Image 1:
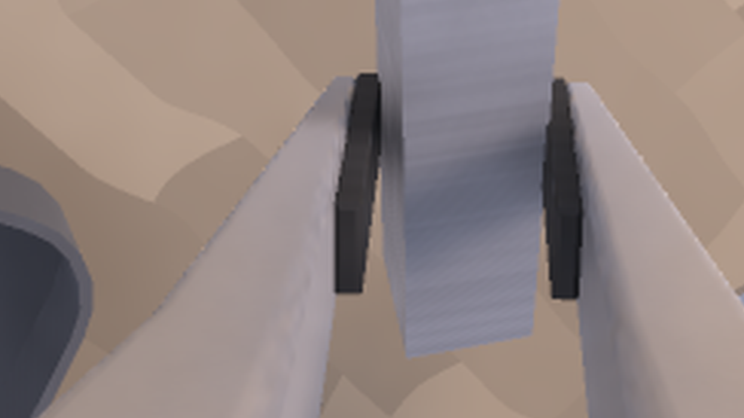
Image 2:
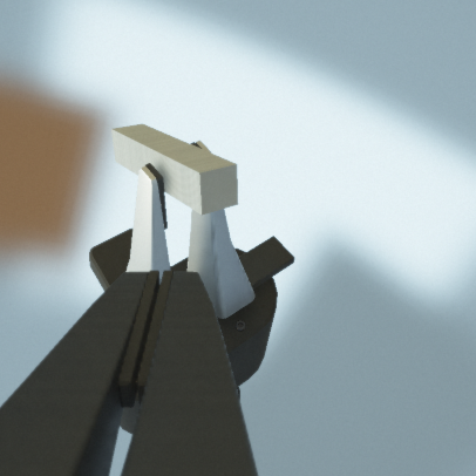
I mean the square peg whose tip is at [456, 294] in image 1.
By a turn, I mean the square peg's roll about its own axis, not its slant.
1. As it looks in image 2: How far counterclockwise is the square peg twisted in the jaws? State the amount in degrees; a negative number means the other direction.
-13.4
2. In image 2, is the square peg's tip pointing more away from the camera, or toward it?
Toward
